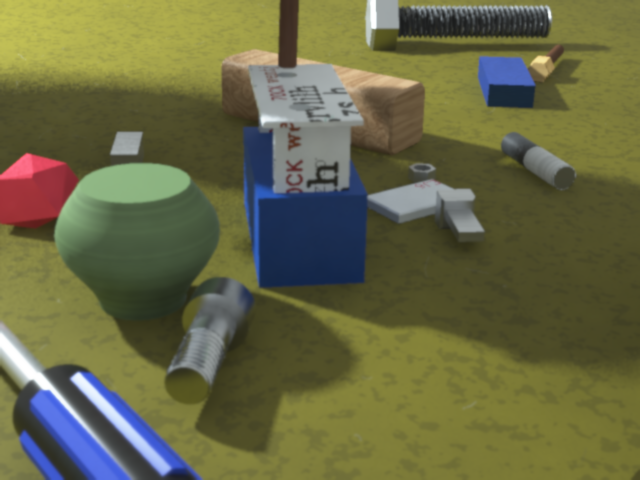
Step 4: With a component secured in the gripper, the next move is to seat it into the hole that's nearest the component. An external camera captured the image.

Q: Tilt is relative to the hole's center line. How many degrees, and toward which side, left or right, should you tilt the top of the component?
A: 2 degrees, left
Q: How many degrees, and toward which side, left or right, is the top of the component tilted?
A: 2 degrees, right
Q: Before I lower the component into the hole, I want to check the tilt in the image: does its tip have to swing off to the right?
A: Yes
